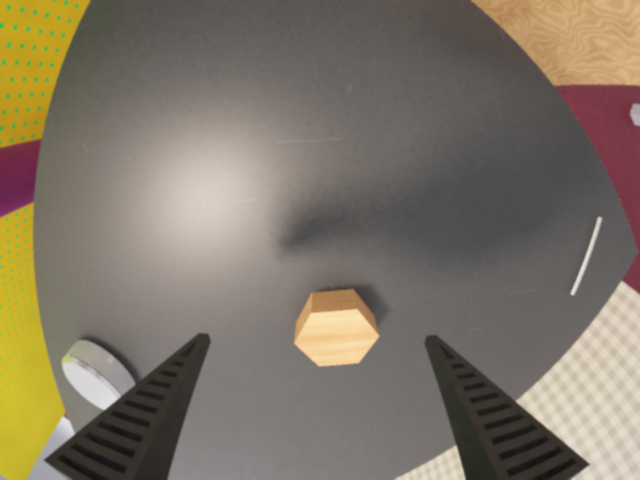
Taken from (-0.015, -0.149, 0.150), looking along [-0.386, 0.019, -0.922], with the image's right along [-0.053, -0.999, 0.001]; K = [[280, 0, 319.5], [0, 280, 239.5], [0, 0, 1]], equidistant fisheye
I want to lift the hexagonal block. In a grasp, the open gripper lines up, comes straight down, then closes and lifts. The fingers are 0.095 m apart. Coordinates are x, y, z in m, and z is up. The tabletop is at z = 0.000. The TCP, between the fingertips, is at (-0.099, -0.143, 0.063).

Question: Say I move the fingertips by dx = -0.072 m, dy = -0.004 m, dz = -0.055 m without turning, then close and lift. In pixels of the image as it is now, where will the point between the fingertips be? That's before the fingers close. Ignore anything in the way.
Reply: (328, 361)

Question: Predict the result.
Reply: The fingers miss it, and close on air.
